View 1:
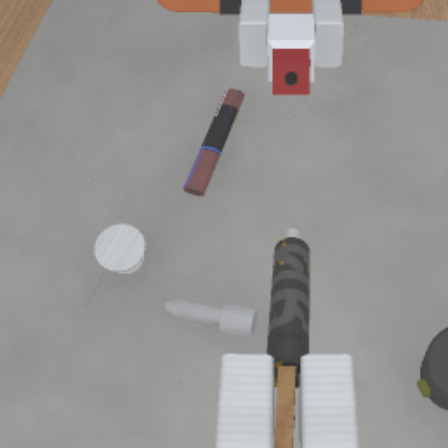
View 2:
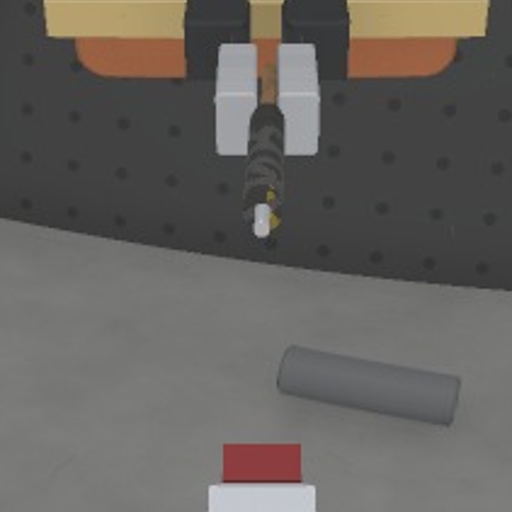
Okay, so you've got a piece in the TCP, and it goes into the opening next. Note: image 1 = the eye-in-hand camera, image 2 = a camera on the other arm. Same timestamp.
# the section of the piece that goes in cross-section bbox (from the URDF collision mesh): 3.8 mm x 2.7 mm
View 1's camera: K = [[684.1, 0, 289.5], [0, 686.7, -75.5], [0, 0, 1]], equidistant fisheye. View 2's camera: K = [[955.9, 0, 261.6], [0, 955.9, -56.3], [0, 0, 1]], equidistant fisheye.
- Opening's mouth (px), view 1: (291, 78)
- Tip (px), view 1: (292, 234)
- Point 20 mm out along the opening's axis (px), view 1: (291, 126)
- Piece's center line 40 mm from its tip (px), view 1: (285, 403)
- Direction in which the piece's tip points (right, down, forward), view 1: [0.03, -0.38, 0.92]
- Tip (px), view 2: (261, 229)
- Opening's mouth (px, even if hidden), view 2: (262, 467)
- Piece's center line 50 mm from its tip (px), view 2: (269, 83)
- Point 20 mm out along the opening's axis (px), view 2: (262, 361)
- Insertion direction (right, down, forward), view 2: [0.00, 0.39, -0.92]
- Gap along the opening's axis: 53.5 mm
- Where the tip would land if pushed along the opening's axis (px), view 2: (261, 474)
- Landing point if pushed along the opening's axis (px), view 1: (291, 83)

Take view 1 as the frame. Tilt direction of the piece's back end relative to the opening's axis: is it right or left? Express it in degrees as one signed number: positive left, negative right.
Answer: 2

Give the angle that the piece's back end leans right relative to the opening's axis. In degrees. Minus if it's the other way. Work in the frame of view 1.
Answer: -2

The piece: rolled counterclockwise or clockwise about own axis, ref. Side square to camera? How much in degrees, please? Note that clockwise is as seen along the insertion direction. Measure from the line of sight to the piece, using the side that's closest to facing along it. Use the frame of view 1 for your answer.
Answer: Hard to tell from this view: probably between 4° clockwise and 32° counterclockwise. I'd look again from closer, or from another side.

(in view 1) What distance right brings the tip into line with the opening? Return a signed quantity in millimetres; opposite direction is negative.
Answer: -0.1

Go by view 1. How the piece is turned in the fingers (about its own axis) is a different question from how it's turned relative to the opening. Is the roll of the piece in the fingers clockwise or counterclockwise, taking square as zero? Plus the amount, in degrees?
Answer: Can't tell exactly from this view: probably between 9° clockwise and 26° counterclockwise. A closer look or another angle would help.

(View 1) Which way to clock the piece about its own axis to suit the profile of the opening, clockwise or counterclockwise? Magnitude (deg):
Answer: Hard to tell from this view: somewhere between 13° clockwise and 22° counterclockwise. I'd look again from closer, or from another side.

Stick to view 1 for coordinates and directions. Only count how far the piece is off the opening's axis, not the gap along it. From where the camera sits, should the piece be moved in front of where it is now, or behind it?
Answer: in front

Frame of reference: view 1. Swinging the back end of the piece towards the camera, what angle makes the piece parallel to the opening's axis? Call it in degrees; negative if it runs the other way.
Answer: 0

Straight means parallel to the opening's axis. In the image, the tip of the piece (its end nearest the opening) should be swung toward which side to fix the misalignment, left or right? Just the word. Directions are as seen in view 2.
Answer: right

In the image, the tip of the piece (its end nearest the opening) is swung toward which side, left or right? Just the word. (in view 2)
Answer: left
